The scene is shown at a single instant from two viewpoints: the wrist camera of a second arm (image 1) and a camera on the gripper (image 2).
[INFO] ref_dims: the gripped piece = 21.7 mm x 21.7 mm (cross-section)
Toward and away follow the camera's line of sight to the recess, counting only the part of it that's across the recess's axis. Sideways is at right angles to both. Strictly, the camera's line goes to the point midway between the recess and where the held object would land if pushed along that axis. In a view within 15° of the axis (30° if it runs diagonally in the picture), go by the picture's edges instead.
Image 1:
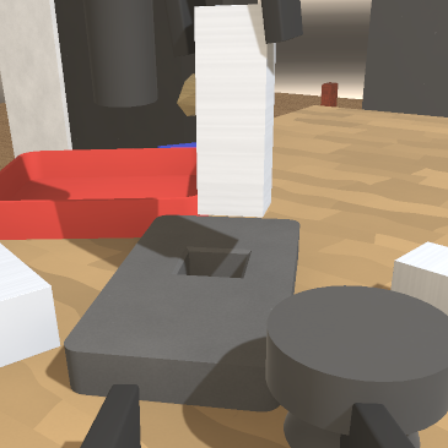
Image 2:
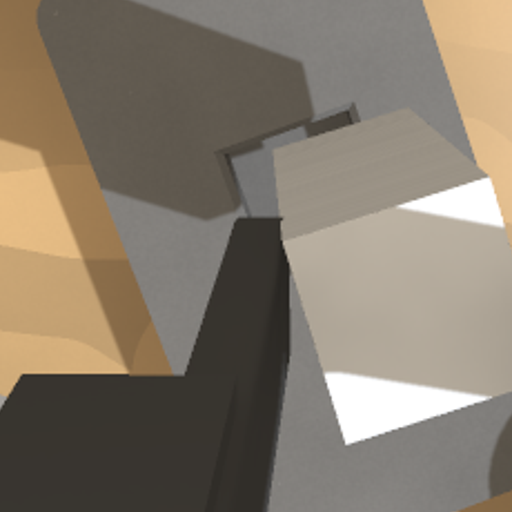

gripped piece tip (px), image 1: (235, 208)
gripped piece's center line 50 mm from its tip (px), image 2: (401, 278)
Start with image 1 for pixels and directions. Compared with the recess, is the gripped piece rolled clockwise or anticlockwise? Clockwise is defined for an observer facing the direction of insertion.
clockwise
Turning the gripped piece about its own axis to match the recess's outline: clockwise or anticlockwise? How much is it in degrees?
anticlockwise, 2°
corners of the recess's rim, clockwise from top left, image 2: (224, 156), (349, 111), (391, 231), (268, 275)
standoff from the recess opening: 19.4 mm
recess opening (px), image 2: (308, 194)
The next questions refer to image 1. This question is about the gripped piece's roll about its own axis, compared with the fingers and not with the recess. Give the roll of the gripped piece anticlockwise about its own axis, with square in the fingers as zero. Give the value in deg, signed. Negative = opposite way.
+17
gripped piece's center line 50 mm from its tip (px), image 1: (236, 52)
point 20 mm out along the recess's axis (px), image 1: (212, 208)
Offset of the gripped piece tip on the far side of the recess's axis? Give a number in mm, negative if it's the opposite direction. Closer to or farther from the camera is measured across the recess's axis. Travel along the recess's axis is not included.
+1.4
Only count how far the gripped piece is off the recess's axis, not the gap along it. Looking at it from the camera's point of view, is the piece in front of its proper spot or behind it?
behind
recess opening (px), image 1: (213, 261)
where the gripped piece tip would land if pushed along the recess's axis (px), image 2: (346, 164)
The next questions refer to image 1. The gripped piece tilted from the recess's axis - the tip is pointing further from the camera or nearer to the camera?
nearer
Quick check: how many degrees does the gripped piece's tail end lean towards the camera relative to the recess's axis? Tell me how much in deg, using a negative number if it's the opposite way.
-5
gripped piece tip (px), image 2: (360, 195)
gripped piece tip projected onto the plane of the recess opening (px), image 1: (235, 259)
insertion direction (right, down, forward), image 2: [-0.09, -0.14, 0.99]
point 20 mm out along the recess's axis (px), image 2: (319, 229)
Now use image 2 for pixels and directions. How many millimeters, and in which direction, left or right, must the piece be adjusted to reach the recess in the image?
7.8 mm, left
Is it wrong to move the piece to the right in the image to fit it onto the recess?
Yes
